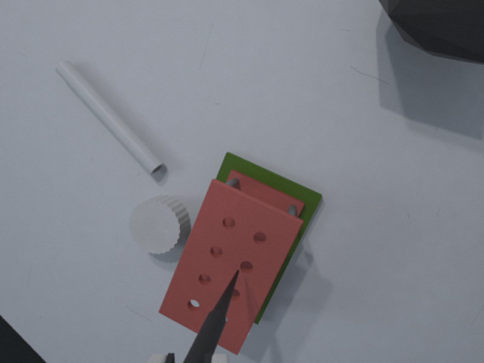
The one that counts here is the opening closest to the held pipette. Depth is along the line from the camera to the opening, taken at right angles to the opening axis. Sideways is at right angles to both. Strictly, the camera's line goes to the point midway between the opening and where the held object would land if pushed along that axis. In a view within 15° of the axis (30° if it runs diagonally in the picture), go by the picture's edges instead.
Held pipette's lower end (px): [238, 270]
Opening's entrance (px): [246, 267]
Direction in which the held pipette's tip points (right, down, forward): [0.17, -0.12, 0.98]
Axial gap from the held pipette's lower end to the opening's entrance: 11.9 mm
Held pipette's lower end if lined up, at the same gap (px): [241, 277]
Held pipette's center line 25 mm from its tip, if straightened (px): [224, 298]
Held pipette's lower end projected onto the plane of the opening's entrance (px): [243, 260]

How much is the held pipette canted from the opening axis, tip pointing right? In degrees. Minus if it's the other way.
-1.3

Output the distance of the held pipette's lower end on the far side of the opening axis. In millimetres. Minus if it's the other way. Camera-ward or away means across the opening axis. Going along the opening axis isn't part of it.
-2.4

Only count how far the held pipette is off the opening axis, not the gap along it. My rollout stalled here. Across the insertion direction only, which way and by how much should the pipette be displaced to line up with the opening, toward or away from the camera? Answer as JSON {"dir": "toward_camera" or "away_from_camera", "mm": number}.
{"dir": "away_from_camera", "mm": 2.4}

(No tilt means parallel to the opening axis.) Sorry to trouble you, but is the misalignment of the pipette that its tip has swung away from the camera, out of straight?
Yes
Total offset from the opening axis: 3.8 mm
